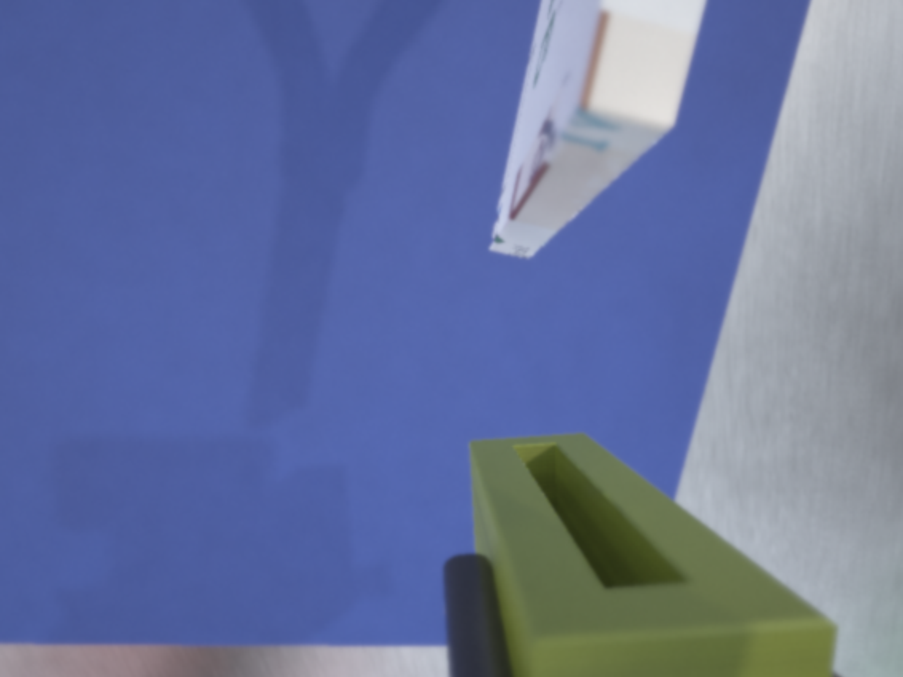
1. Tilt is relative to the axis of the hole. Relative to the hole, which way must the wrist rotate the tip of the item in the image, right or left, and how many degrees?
Right, 14 degrees

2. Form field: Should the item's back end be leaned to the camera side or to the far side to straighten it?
The back end should be leaned 7° to the camera side.

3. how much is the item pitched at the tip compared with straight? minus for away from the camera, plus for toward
+7°

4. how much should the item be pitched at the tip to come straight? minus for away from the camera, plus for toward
-7°

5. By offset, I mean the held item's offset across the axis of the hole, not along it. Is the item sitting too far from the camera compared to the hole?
No

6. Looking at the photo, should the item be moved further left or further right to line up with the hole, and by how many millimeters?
Further right, 2 mm

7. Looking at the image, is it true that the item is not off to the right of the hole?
Yes
